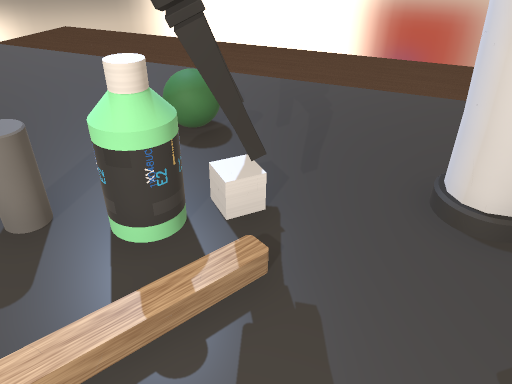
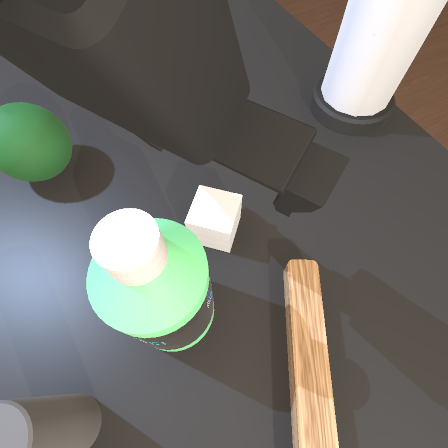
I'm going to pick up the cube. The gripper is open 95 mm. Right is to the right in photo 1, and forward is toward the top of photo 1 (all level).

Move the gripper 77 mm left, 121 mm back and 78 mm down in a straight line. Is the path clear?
No
